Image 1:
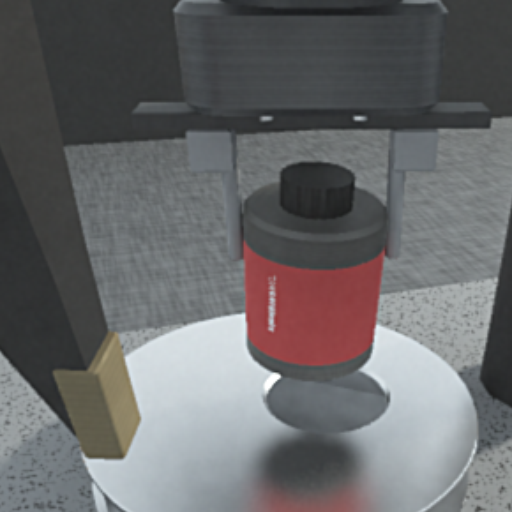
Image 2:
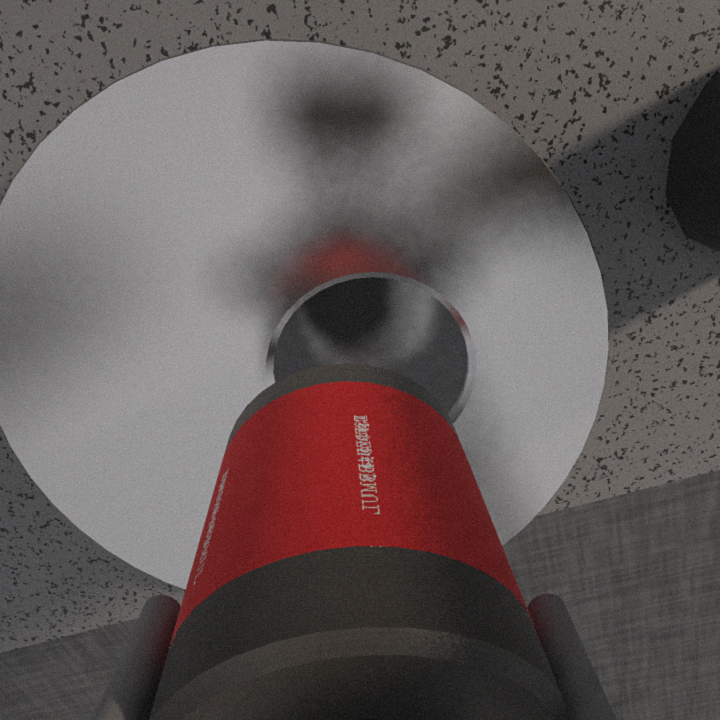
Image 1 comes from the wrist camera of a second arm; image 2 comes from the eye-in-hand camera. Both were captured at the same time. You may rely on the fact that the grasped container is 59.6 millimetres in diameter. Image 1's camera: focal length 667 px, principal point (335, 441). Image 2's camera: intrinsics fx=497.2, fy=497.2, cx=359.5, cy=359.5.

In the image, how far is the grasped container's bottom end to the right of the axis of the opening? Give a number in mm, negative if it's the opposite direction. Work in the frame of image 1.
-8

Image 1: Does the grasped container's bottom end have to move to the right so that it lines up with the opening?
Yes

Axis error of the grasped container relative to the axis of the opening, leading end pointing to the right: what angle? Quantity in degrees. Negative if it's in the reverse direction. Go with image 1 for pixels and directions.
-2

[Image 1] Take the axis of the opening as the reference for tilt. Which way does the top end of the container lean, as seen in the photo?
Right

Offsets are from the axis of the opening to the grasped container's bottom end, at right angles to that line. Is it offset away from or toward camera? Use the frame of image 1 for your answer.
Toward

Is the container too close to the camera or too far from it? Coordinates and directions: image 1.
Too close

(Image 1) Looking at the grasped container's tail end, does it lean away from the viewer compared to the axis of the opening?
No

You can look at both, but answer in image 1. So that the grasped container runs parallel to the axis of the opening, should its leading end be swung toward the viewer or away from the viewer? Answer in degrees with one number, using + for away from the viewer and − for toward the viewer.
-2
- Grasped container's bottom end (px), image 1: (309, 346)
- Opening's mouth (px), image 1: (326, 393)
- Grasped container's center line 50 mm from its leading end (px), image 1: (314, 247)
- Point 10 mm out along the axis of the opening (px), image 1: (326, 377)
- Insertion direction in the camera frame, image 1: [-0.03, 0.78, 0.63]
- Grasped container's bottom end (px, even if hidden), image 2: (343, 461)
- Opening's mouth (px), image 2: (371, 374)
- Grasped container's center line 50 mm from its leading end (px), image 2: (354, 648)
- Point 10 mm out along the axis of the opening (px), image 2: (373, 390)
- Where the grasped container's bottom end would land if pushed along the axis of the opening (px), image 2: (344, 398)
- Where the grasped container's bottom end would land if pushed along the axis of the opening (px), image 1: (309, 403)

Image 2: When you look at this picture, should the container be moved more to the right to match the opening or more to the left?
right
